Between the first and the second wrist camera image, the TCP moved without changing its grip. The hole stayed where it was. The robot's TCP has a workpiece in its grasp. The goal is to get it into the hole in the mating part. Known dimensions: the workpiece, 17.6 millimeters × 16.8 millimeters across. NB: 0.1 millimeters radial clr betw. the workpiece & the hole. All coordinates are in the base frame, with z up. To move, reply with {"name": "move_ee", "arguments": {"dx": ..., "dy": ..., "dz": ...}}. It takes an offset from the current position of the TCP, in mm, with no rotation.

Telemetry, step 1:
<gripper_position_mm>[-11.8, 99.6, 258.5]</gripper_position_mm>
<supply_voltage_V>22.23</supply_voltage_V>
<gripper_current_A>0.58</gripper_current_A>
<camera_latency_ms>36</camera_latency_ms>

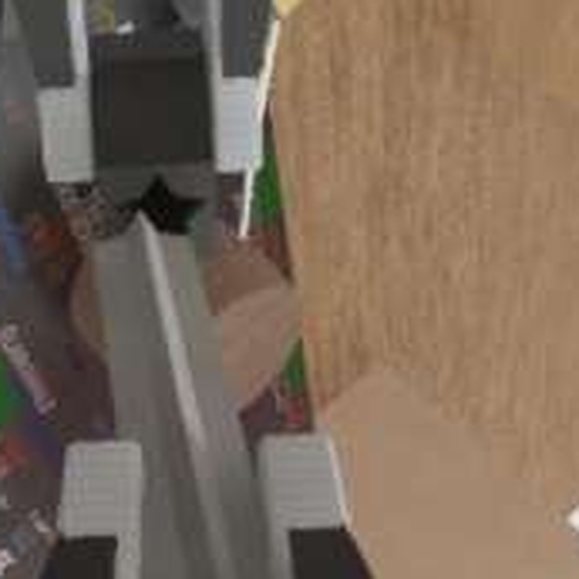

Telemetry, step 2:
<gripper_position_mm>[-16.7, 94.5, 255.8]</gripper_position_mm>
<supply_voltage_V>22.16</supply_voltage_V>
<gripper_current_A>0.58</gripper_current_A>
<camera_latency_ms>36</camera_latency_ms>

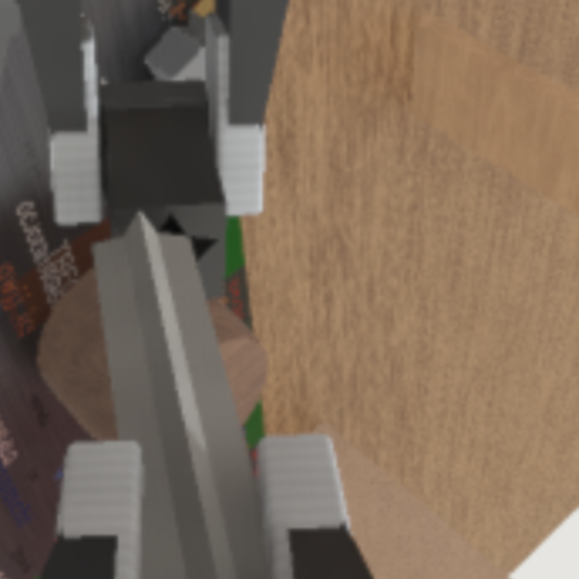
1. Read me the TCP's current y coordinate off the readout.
94.5
